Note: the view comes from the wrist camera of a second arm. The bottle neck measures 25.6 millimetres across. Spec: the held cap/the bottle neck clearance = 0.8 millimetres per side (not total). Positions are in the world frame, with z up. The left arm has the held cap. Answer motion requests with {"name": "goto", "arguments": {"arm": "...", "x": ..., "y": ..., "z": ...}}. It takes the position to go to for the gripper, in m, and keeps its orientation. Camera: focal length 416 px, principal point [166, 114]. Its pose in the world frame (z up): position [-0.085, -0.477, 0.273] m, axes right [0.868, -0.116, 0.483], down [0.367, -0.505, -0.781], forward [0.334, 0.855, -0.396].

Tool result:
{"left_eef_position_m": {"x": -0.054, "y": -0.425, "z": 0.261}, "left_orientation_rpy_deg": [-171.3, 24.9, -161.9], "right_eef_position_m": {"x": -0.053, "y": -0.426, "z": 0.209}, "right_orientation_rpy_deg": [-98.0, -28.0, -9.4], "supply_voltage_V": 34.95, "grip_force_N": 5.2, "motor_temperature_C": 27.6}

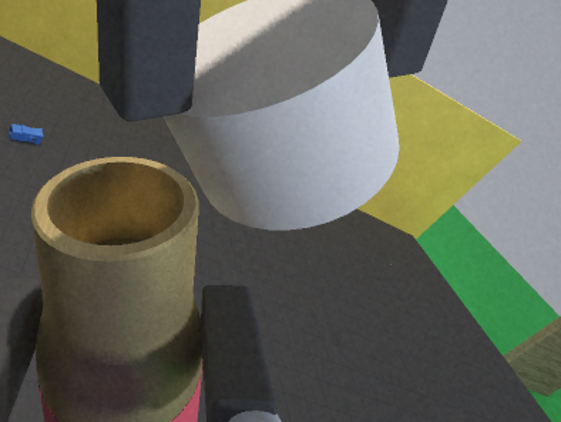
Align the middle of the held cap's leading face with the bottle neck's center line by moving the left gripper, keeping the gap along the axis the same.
{"name": "goto", "arguments": {"arm": "left", "x": -0.078, "y": -0.425, "z": 0.249}}

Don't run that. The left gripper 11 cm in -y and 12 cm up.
{"name": "goto", "arguments": {"arm": "left", "x": -0.054, "y": -0.535, "z": 0.381}}
